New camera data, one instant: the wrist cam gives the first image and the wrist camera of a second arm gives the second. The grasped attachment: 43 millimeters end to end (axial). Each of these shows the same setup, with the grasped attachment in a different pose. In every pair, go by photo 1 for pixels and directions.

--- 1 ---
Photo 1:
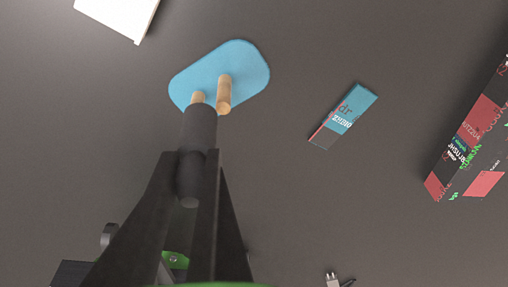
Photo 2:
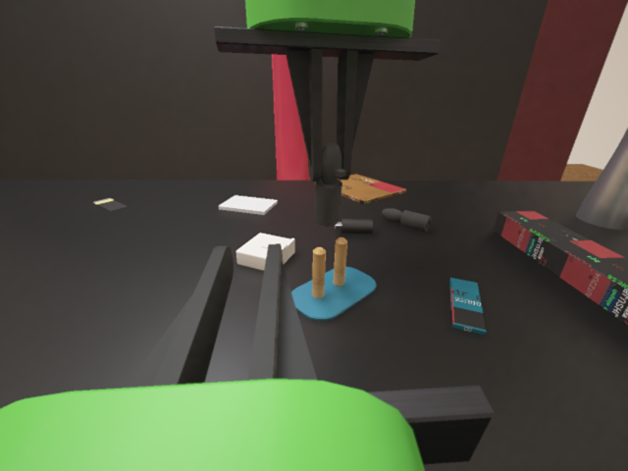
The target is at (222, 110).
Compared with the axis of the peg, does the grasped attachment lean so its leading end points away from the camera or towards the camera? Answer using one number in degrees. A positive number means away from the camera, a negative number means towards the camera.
-7
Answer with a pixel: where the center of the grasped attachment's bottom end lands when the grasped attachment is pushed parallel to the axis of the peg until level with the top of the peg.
(203, 102)
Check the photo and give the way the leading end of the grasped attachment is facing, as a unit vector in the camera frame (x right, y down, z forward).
[-0.05, -0.71, 0.70]
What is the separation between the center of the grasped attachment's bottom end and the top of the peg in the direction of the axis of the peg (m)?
0.0105 m

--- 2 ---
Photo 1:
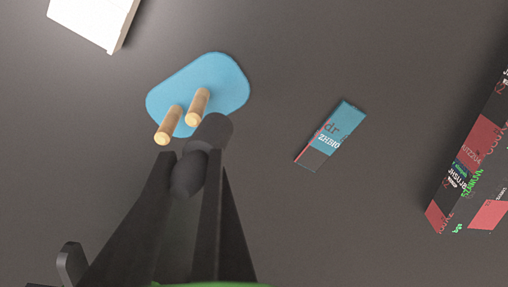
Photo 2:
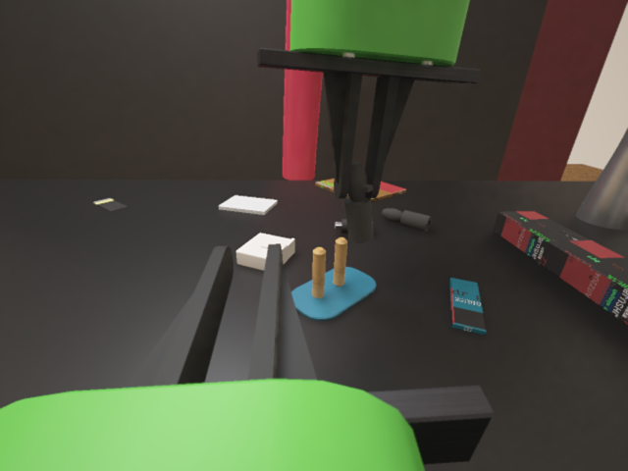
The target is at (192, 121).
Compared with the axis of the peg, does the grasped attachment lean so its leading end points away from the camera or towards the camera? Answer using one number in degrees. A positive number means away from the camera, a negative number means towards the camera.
-3
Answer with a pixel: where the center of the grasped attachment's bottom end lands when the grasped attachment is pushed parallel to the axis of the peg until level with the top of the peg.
(218, 125)
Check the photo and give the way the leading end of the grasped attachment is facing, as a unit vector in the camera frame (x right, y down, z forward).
[0.17, -0.52, 0.84]
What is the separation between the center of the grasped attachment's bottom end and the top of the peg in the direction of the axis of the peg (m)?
0.0013 m
